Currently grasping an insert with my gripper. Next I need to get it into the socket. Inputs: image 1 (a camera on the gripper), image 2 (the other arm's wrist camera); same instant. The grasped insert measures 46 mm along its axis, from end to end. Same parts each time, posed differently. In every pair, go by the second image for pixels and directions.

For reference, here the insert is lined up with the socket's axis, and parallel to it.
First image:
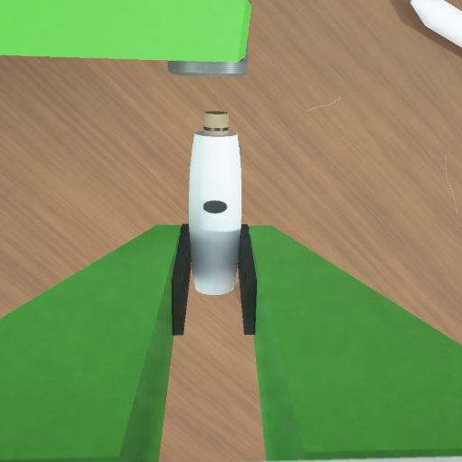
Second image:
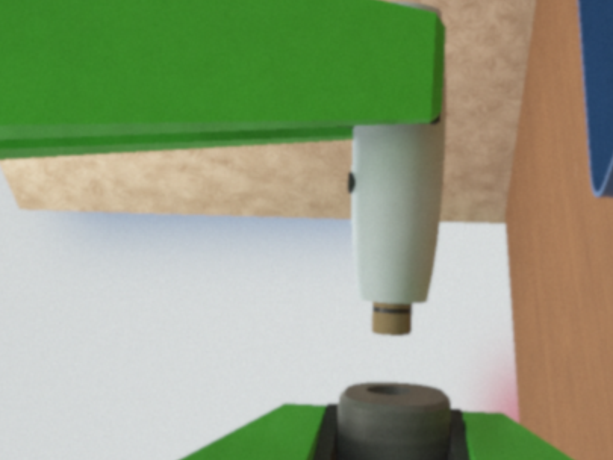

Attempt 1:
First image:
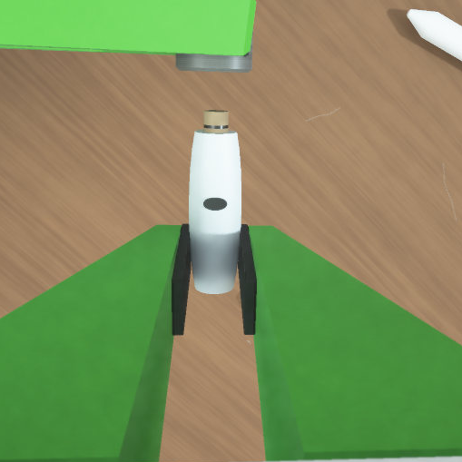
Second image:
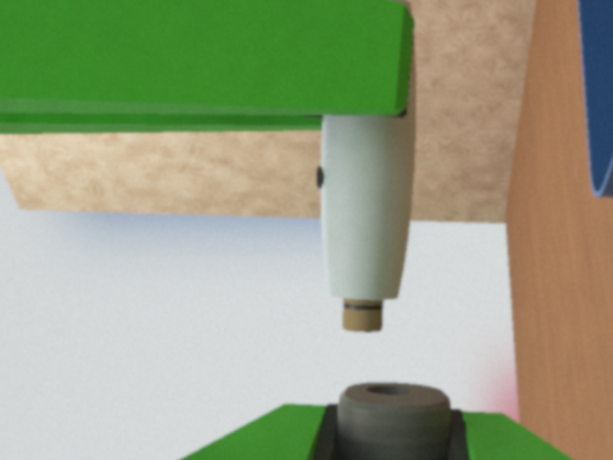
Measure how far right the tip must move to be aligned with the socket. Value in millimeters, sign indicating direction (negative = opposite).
4.3
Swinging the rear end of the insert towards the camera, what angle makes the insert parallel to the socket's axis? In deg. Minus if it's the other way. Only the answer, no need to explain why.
0
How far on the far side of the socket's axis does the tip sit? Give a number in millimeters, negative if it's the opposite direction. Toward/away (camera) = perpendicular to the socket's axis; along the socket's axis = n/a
-1.3
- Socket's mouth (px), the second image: [388, 390]
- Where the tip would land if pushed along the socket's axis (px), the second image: [359, 390]

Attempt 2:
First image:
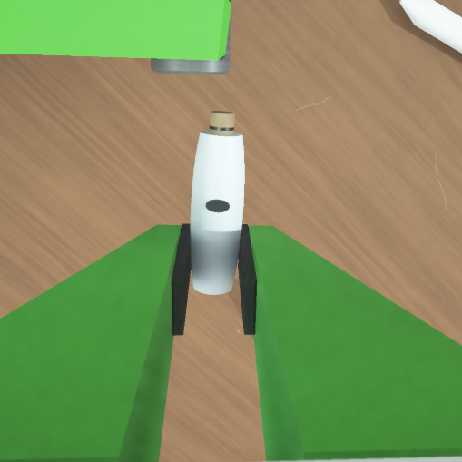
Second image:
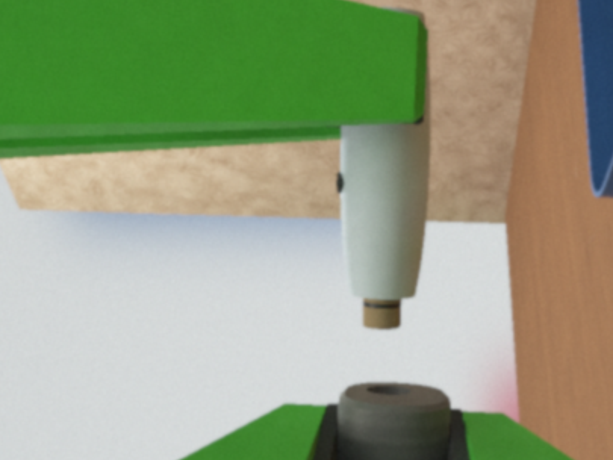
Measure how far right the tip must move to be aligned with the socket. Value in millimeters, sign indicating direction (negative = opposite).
1.5
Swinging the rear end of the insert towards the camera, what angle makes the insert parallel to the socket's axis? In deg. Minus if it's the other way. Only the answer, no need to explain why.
-3
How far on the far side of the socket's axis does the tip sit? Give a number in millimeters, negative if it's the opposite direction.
5.7
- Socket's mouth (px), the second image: [388, 390]
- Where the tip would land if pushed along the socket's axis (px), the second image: [379, 382]
